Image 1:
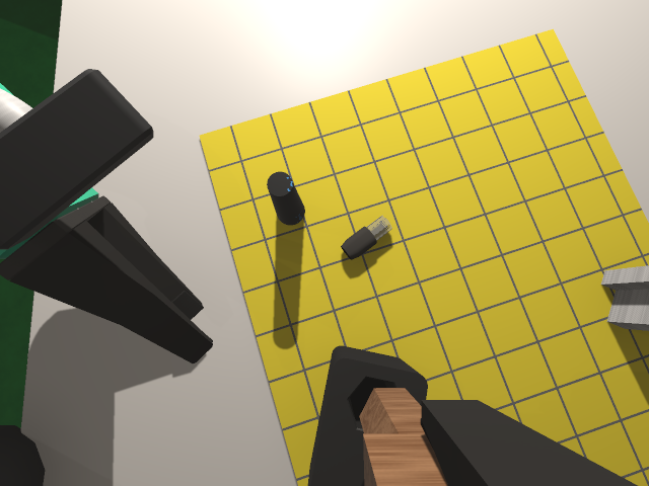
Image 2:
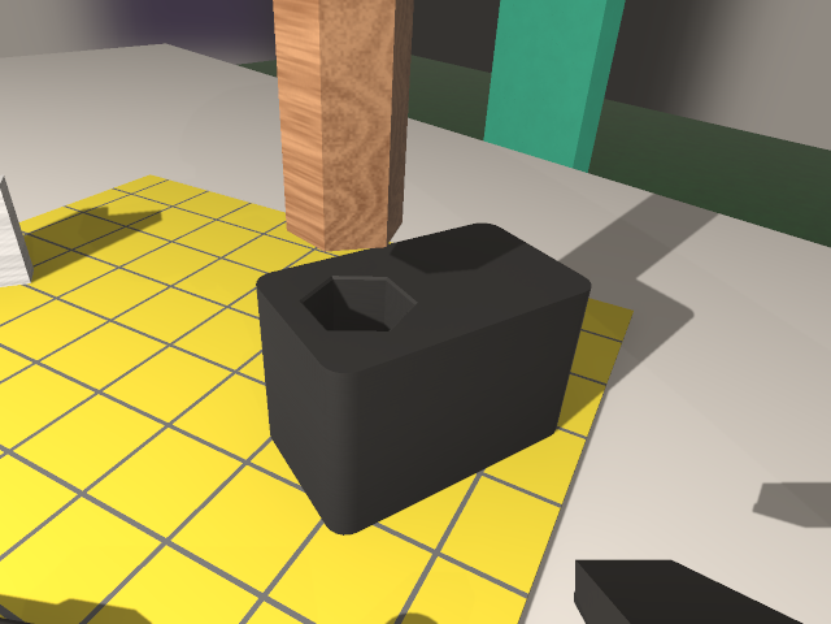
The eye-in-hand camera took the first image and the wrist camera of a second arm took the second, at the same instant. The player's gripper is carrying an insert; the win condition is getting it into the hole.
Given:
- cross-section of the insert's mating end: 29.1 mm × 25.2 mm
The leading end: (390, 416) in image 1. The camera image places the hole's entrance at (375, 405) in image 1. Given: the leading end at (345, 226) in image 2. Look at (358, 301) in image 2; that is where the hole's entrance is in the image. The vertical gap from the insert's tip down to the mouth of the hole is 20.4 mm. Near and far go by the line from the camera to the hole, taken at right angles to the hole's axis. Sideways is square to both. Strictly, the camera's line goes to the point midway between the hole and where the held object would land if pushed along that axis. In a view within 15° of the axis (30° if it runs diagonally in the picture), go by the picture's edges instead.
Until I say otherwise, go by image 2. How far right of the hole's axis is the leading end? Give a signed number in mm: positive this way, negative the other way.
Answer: -3
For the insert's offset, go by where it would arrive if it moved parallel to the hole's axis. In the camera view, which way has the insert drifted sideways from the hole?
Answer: To the left
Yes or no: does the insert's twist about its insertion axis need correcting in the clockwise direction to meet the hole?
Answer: Yes
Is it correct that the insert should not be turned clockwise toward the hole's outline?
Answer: No
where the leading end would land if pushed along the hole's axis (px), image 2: (346, 296)
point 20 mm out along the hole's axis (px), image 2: (359, 232)
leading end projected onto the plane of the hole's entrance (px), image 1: (383, 403)
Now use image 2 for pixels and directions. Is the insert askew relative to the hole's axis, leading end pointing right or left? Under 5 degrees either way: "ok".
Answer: ok
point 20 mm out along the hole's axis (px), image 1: (381, 418)
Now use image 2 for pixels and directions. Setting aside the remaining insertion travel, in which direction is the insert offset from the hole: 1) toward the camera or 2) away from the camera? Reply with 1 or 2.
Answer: 2
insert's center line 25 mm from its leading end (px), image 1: (401, 436)
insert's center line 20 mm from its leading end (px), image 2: (345, 147)
